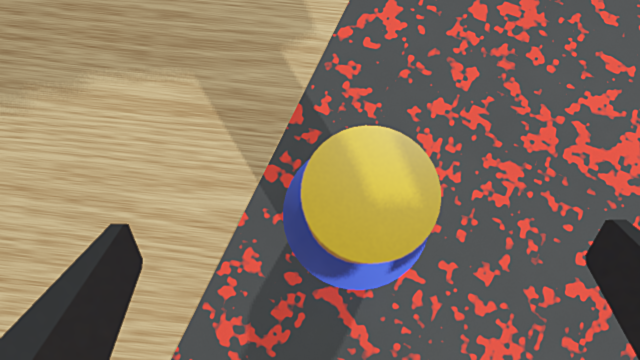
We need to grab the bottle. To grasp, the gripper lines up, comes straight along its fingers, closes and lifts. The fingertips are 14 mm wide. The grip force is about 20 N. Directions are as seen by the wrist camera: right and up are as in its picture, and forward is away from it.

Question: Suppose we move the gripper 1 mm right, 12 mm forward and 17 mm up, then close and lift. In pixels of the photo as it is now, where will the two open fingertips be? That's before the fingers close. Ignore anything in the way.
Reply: [159, 167] and [567, 163]

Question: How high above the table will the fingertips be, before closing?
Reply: 92 mm

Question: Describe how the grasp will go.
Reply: It's held firmly, and lifts cleanly.

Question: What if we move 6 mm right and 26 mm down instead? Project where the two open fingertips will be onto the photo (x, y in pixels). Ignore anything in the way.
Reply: [163, 358] and [622, 355]

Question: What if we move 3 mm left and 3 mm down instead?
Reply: [121, 253] and [580, 250]

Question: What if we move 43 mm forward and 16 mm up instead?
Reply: [194, 173] and [506, 170]

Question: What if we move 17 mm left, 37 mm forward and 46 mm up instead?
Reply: [134, 80] and [460, 77]

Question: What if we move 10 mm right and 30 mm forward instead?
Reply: [214, 226] and [562, 224]

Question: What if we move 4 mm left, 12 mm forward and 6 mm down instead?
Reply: [142, 256] and [547, 253]
